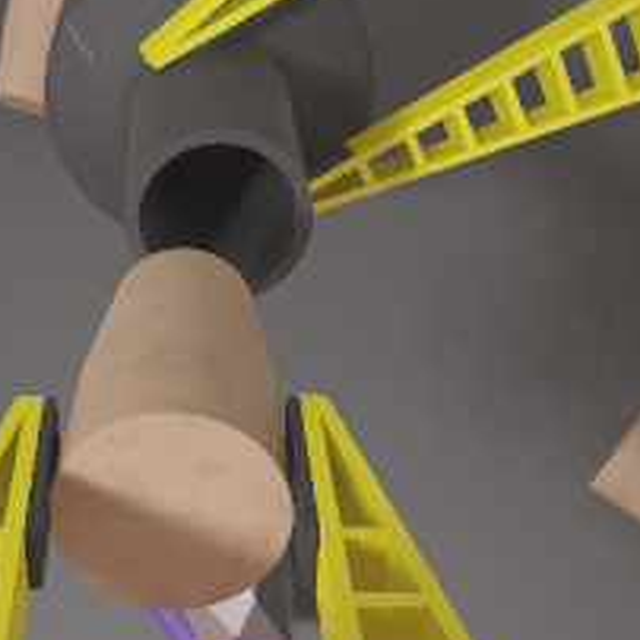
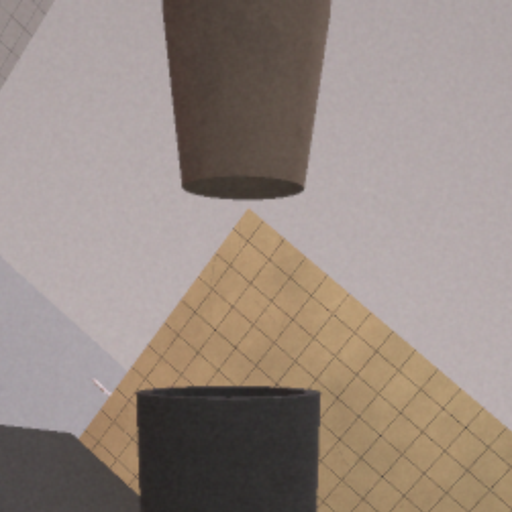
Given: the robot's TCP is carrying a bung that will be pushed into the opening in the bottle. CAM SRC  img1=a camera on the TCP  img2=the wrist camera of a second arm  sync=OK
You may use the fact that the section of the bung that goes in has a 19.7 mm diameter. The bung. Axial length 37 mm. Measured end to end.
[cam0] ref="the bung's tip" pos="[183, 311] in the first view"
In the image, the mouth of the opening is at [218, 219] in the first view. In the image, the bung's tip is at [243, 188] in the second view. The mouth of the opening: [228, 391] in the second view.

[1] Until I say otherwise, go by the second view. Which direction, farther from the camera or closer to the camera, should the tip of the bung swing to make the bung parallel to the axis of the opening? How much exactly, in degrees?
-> Farther, 2°
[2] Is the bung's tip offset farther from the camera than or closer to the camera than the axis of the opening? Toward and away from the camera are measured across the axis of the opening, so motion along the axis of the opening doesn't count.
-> Farther
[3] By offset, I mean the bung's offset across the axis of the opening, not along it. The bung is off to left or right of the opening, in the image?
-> Right
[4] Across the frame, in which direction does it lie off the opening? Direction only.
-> right
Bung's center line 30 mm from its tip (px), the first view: [173, 467]
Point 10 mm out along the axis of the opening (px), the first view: [221, 254]
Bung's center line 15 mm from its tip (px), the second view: [245, 50]
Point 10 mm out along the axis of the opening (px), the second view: [228, 309]
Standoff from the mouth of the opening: 24.2 mm
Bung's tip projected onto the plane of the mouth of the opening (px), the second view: [242, 389]
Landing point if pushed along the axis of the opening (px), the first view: [182, 221]
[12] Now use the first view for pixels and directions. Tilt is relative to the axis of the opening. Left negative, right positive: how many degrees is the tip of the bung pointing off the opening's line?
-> 2°
